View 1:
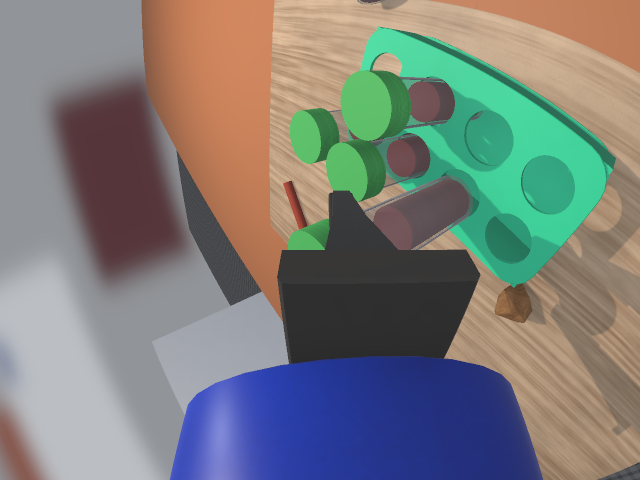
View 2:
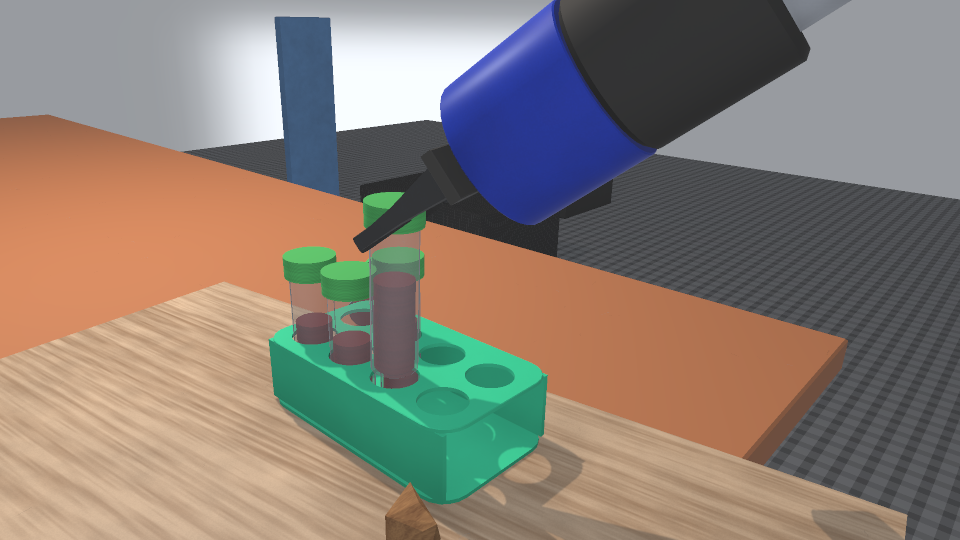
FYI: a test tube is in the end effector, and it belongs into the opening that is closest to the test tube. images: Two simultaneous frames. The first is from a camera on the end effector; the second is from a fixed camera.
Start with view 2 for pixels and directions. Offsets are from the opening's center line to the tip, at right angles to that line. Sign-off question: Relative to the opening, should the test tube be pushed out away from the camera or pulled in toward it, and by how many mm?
Out away from the camera, 1.2 mm
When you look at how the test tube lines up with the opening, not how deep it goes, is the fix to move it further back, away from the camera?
Yes
